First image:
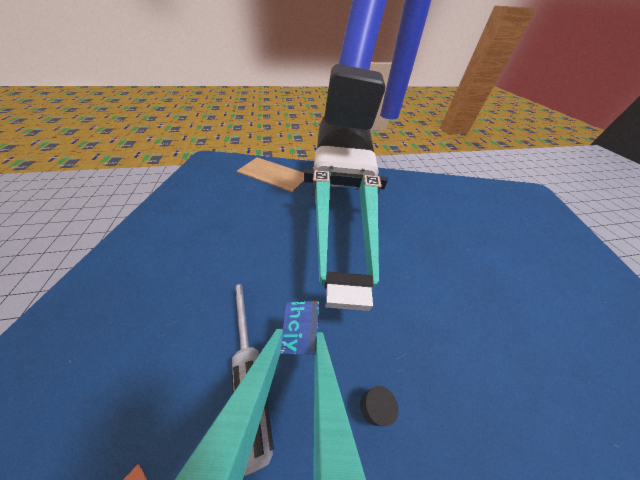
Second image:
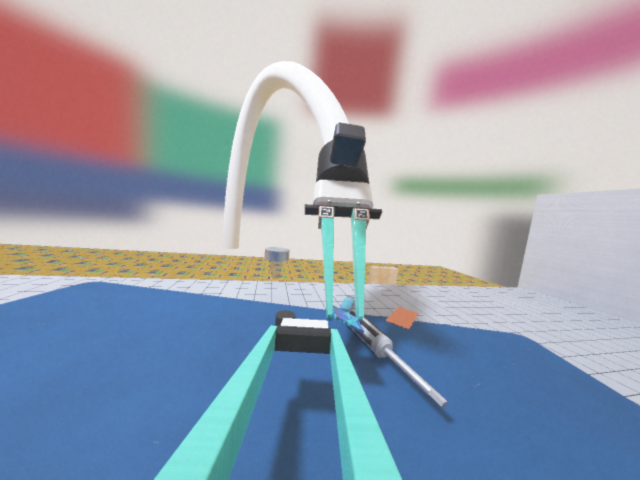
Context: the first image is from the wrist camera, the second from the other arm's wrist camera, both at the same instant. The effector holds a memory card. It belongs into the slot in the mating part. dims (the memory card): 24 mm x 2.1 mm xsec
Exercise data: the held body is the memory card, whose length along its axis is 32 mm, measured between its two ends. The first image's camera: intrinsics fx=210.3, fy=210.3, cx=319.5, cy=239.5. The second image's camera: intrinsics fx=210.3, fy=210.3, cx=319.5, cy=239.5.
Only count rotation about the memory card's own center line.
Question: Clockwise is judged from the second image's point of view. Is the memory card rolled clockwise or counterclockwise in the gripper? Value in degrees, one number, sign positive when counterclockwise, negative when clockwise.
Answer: -24
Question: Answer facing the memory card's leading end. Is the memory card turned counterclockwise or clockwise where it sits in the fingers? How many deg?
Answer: clockwise, 24 degrees
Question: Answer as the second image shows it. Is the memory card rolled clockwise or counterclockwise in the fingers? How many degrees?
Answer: clockwise, 24 degrees
